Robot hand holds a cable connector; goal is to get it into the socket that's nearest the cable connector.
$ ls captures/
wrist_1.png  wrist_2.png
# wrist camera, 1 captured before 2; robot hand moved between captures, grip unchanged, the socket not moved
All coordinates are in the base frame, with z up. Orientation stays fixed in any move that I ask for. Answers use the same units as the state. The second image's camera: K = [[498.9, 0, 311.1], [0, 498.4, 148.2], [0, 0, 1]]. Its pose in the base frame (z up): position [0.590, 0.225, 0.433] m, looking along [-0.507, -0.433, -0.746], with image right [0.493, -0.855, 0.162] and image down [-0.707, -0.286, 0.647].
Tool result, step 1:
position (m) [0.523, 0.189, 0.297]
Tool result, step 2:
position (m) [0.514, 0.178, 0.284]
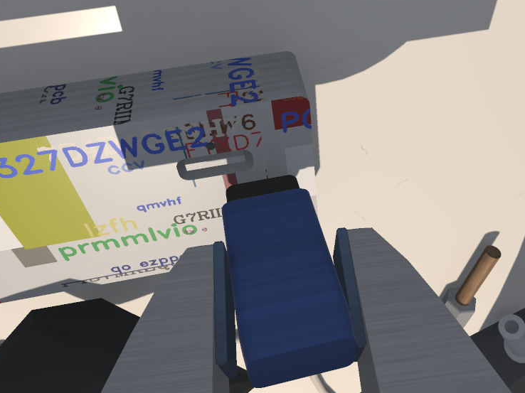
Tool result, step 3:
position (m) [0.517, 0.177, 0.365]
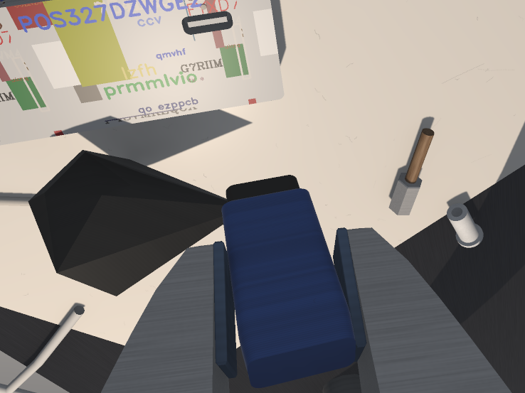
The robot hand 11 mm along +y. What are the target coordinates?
[0.517, 0.188, 0.365]
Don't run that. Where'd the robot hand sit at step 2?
[0.514, 0.178, 0.284]
